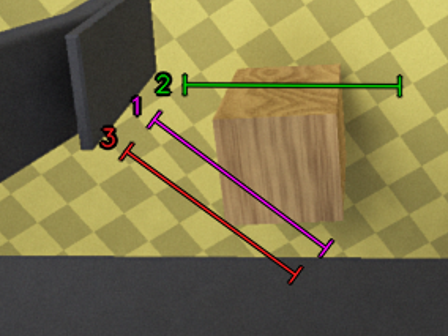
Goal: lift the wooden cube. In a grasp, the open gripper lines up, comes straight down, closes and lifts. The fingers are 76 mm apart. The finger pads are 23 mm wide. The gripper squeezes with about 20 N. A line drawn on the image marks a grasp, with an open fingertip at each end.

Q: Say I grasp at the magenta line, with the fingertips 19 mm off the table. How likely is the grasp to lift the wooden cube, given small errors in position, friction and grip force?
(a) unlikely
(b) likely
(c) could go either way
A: a
